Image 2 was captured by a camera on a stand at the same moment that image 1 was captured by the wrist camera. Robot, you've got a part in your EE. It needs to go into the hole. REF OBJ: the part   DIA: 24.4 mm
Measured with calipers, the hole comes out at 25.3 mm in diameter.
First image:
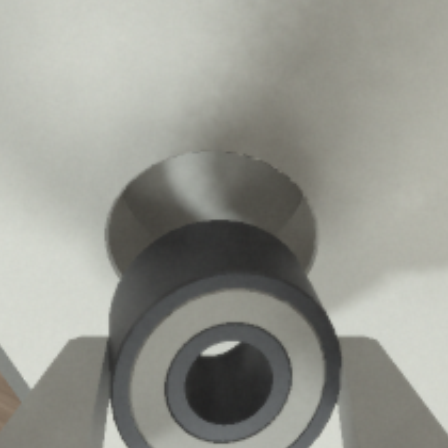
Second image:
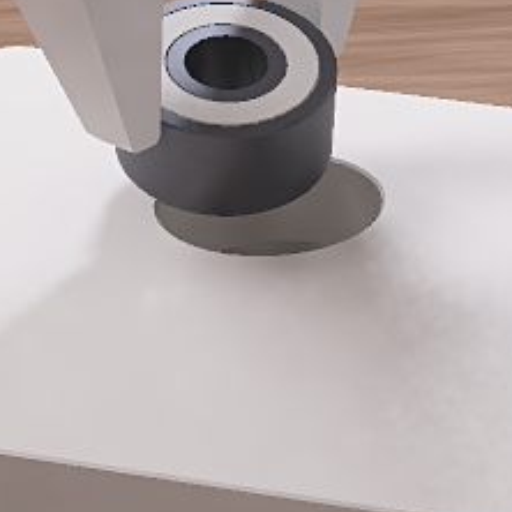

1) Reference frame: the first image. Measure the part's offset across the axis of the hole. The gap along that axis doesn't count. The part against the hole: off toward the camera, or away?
away
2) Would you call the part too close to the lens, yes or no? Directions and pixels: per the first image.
No
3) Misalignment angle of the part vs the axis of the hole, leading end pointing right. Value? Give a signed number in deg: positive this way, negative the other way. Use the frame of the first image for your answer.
-9
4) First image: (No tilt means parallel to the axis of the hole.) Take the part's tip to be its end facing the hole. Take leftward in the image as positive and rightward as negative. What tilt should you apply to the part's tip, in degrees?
-9°
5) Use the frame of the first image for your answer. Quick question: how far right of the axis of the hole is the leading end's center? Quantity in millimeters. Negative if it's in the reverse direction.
0.2
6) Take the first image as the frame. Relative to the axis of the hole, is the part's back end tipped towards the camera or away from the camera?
Towards
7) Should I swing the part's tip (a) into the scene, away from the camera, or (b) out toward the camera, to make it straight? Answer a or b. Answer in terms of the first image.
b
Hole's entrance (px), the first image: [211, 240]
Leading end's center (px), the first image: [212, 318]
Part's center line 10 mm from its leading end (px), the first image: [226, 371]
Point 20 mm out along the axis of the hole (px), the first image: [209, 382]
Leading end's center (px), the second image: [224, 141]
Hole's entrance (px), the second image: [270, 201]
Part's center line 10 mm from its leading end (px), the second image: [226, 75]
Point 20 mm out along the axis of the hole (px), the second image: [261, 40]
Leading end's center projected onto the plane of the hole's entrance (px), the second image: [227, 184]
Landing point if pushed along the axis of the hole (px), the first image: [213, 283]
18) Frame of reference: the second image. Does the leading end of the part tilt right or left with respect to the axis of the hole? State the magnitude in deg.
4° left
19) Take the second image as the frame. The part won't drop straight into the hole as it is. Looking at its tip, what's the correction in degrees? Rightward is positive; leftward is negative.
+4°
